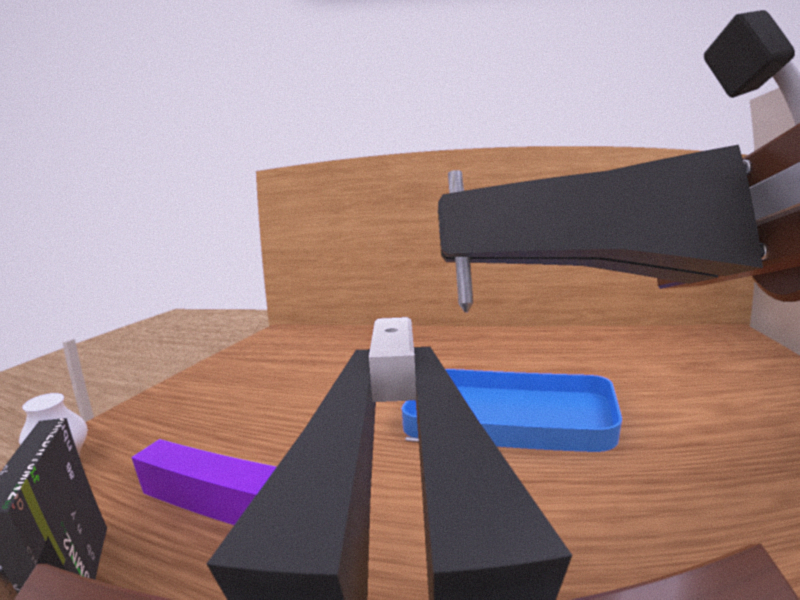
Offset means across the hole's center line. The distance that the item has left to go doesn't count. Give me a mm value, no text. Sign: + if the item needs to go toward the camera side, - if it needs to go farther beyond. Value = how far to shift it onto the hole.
-18.0

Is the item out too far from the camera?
No

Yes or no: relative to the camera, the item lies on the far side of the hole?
No

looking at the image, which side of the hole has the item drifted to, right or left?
right

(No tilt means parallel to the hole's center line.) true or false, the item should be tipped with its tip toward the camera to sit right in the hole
false

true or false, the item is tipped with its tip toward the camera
true

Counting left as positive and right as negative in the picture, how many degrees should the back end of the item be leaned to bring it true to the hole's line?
-2°
